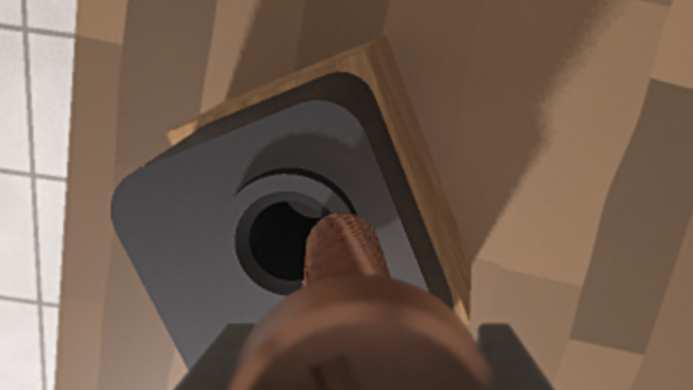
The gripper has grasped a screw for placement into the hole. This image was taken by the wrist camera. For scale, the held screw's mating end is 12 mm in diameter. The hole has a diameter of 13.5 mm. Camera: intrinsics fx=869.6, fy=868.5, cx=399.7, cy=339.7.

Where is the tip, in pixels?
(342, 247)
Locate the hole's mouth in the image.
(288, 244)
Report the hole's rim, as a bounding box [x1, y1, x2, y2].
[247, 203, 330, 284]
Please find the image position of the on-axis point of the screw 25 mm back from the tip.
(347, 285)
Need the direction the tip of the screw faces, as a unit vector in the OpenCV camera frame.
[-0.09, -0.31, 0.95]
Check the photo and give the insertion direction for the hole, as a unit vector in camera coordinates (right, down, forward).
[0.00, -0.37, 0.93]
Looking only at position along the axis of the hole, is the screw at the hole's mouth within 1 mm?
Yes
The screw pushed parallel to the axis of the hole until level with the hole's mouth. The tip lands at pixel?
(343, 246)
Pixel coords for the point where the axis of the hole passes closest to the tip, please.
(288, 246)
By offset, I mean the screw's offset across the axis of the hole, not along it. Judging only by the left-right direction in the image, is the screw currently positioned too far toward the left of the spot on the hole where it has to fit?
No
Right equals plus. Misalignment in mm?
8.3 mm
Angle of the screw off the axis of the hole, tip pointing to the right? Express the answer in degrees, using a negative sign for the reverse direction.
-3.4
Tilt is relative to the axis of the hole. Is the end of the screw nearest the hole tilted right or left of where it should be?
left
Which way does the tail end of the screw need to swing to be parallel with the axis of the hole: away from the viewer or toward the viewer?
Away
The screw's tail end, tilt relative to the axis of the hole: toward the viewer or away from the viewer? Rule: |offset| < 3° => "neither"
Toward
